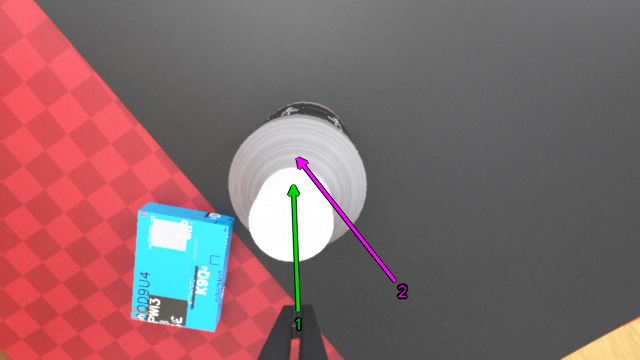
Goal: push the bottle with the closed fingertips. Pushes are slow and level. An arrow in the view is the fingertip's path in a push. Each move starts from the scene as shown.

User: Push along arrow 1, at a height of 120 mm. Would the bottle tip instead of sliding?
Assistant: Yes.

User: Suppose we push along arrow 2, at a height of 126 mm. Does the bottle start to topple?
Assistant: Yes.
